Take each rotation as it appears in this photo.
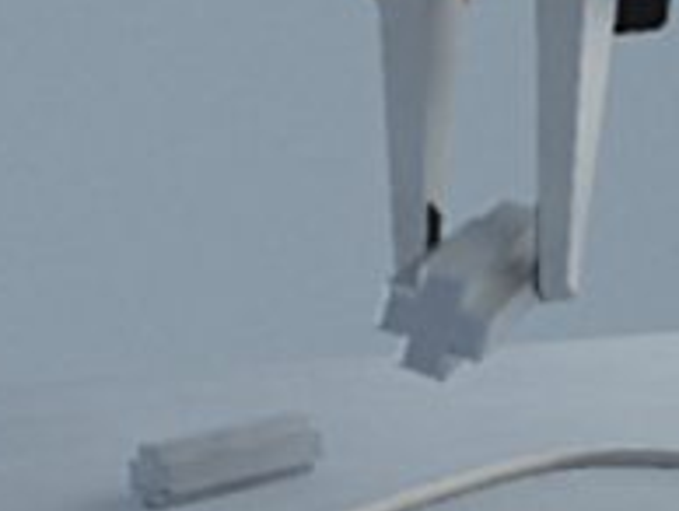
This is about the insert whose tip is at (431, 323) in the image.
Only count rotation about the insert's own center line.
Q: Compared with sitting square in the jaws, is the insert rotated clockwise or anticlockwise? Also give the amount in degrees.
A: 21° clockwise
